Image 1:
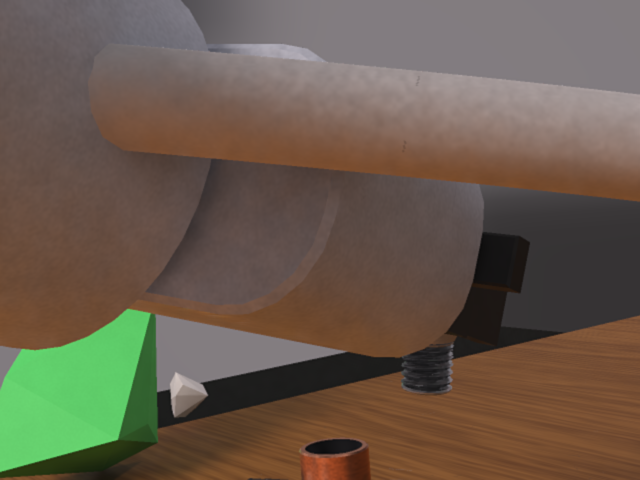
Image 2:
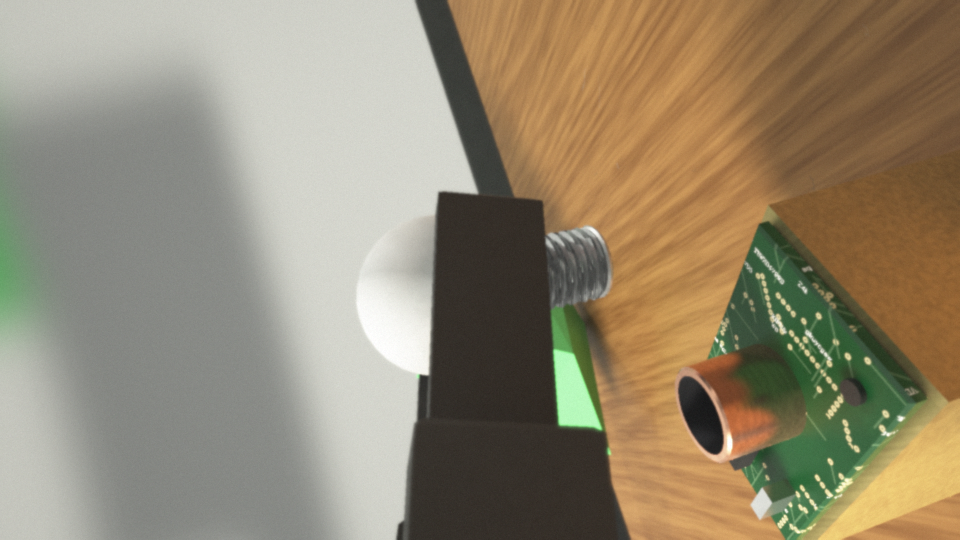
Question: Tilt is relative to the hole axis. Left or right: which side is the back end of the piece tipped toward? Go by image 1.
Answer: Right
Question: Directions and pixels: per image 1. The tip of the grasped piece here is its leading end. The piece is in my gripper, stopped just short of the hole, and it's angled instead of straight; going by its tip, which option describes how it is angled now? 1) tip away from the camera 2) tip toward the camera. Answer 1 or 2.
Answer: 1
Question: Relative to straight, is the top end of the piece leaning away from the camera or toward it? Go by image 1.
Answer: It leans 4 degrees toward the camera.
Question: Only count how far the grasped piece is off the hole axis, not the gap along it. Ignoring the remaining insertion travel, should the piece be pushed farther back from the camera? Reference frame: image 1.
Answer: No.
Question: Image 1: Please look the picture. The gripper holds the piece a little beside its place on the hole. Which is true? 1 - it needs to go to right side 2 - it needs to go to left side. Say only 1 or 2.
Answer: 2
